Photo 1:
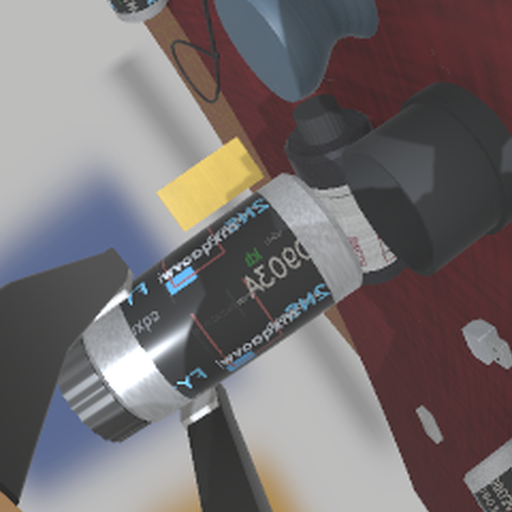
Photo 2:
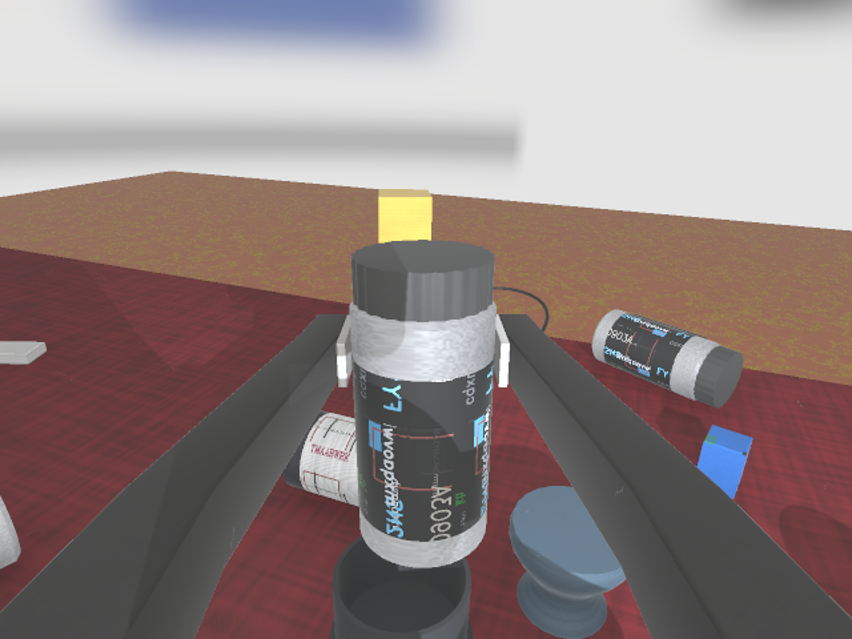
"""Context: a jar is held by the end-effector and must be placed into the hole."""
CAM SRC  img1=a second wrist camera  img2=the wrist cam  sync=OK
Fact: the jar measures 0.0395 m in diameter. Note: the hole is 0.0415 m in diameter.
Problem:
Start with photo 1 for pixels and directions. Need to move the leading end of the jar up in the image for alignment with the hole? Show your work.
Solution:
Leading end at [326, 226], hole at [387, 213]
Gap along the axis ≈ 17.7 mm
Pushed straight in, it lands at [372, 193]
Its miss has a component of 24.1 px up in the image
Scale that way ≈ 3.42 px/mm
Offset = 24.1 / 3.42 = 7.0 mm
=> No
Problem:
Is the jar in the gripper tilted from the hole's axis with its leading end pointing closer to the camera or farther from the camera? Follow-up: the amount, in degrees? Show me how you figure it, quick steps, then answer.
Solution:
If it were straight, the jar would be seen about 78° from end-on
It's seen about 80° from end-on
Its tail end leans 80 - 78 = 2° farther from the camera, so its leading end points closer to the camera
=> Closer, 2°
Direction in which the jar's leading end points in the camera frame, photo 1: [0.80, -0.56, -0.20]
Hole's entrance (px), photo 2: [402, 574]
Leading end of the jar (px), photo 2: [423, 524]
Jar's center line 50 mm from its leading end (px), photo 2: [423, 382]
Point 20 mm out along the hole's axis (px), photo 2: [402, 526]
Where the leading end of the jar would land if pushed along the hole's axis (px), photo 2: [421, 566]
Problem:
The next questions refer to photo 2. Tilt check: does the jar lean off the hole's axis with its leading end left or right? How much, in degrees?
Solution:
Right, 1°
